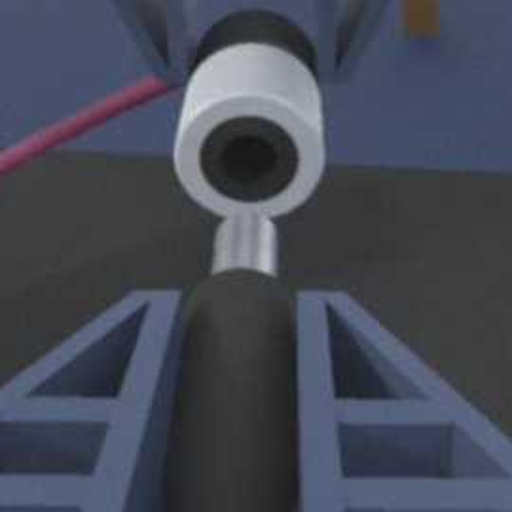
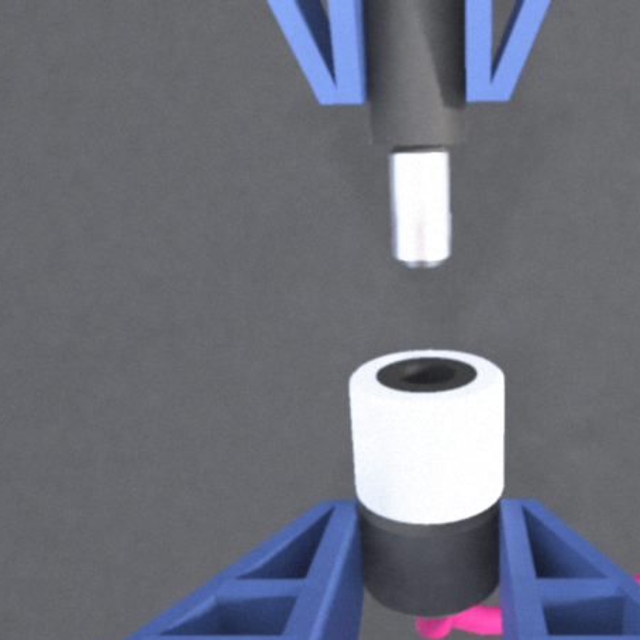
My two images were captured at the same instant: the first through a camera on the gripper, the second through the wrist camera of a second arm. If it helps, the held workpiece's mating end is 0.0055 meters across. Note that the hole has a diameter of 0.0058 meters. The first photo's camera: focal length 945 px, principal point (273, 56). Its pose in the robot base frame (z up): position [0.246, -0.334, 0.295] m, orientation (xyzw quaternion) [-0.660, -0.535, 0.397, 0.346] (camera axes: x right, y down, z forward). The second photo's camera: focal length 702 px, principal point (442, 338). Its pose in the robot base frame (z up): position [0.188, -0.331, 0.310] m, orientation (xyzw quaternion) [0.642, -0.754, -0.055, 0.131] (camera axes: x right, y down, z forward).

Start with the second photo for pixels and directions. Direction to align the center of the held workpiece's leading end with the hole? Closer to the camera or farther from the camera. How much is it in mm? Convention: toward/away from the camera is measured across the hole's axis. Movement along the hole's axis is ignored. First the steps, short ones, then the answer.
The second photo: tip at (421, 263), hole at (426, 374)
The first photo: tip at (247, 233), hole at (249, 159)
Let g be the gap along the axis, d the offset away from the second photo's camera, and s the offset to the right in the second photo
s ≈ -0.2 mm
In the second photo it looks 10.6 mm out along the axis: 0.94 g + 0.35 d = 10.6
In the first photo it looks 6.6 mm out along the axis: 0.5 g + 0.86 d + 0.11 s = 6.6
Solving: g = 10.7 mm, d = 1.5 mm
Answer: 1.5 mm closer
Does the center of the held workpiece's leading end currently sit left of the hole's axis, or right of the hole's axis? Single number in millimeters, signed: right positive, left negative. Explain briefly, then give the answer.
Tip at (421, 263), hole at (426, 374)
Gap along the axis ≈ 10.8 mm
Pushed straight in, it lands at (424, 369)
Its miss has a component of 1.6 px left
Scale that way ≈ 10.11 px/mm
Offset = 1.6 / 10.11 = 0.2 mm
Answer: -0.2
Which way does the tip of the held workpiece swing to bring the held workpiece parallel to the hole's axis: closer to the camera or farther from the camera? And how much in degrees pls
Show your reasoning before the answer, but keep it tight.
If it were straight, the held workpiece would be seen about 78° from end-on
It's seen about 78° from end-on
Its back end leans 78 - 78 = 0°
Answer: 0°
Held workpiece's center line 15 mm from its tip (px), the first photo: (239, 347)
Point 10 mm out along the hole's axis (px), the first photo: (244, 215)
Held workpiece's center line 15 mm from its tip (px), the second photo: (417, 96)
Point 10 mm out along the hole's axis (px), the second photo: (423, 274)
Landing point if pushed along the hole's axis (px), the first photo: (251, 171)
